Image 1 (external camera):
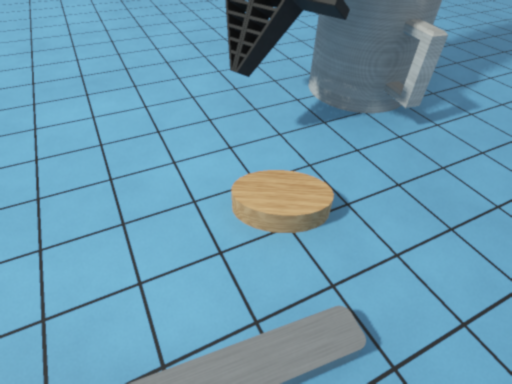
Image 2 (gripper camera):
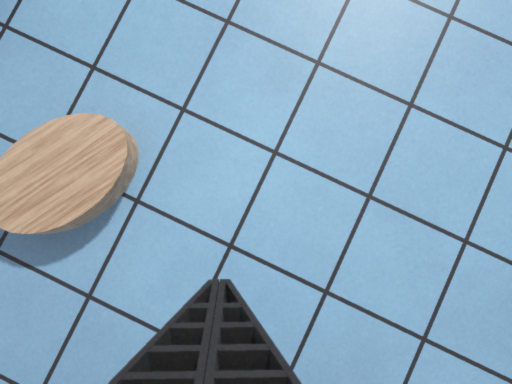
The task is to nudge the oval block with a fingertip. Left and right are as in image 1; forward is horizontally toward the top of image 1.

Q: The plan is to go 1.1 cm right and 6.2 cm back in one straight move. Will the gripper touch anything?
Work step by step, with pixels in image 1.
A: Path of the gripper's tip: (239, 73) to (257, 128)
Height above the table: 4.9 cm to 4.9 cm
Nothing is in the way.
Answer: No
